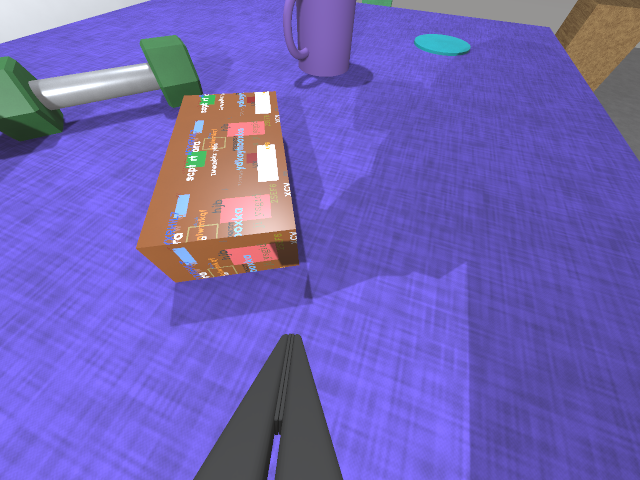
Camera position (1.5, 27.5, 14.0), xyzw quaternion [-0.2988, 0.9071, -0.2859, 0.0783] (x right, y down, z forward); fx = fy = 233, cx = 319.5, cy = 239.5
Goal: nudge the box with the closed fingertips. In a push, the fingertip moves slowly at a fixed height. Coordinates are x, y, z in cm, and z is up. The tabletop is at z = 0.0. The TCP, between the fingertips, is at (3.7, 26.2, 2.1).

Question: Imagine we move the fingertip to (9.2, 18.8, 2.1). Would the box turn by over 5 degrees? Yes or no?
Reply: Yes

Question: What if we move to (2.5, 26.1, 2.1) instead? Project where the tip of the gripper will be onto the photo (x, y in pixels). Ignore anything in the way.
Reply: (311, 354)

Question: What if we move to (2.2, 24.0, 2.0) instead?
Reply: (342, 320)
